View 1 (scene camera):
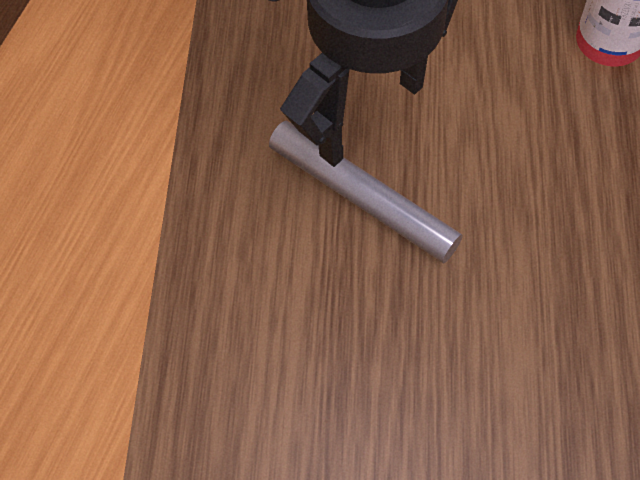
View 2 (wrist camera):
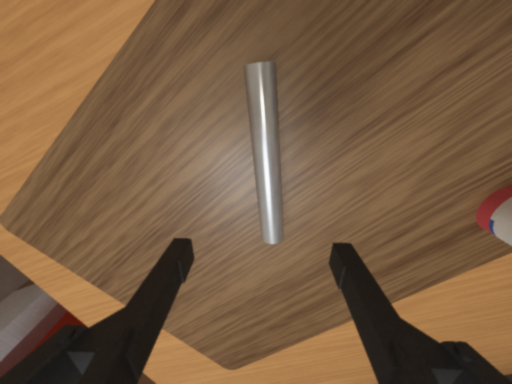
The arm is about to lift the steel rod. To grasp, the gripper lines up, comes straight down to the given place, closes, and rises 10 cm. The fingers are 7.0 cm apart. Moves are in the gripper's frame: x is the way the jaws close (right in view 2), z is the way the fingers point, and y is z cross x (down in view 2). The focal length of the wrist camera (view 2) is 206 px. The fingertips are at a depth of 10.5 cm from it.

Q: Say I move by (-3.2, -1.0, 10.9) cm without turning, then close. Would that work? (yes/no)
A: no

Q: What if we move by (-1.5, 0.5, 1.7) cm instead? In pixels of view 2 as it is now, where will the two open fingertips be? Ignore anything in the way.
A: (179, 235) and (295, 239)

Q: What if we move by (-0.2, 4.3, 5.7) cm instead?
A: (217, 242) and (299, 245)
